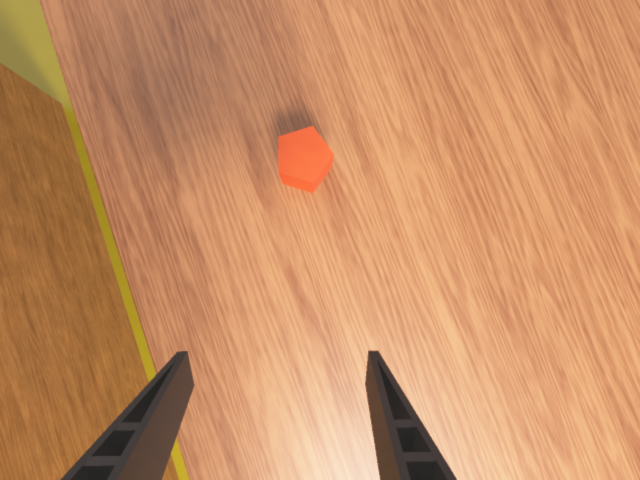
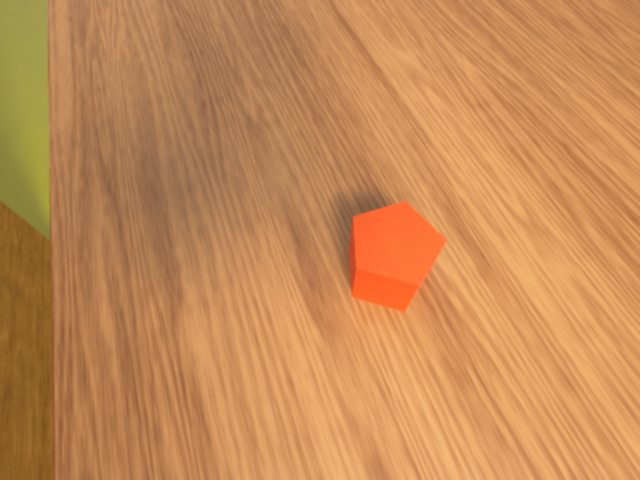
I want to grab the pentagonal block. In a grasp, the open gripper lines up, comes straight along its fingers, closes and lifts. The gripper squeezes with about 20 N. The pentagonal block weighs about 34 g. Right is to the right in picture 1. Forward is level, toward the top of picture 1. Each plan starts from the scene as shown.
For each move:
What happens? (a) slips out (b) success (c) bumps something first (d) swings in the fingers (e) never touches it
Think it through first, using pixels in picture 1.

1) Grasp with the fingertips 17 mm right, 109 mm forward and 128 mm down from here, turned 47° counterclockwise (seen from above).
Open fingertips: (290, 204) and (345, 146)
Their height above the table: 13 mm
Way in: clear.
The fingers overlap it by 18 mm from their tips.
Width at the pads: 32 mm
Once gripped, the pads press on it about 20° from head-on.
Weight: about 34 g
Center of mass: (303, 161)
The pads can hold that.
Answer: b

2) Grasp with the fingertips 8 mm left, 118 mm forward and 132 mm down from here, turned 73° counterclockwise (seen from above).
Open fingertips: (274, 201) and (298, 127)
Their height above the table: 10 mm
Way in: clear.
The fingers overlap it by 31 mm from their tips.
Width at the pads: 39 mm
Once gripped, the pads press on it head-on.
Weight: about 34 g
Center of mass: (303, 161)
The pads can hold that.
Answer: b
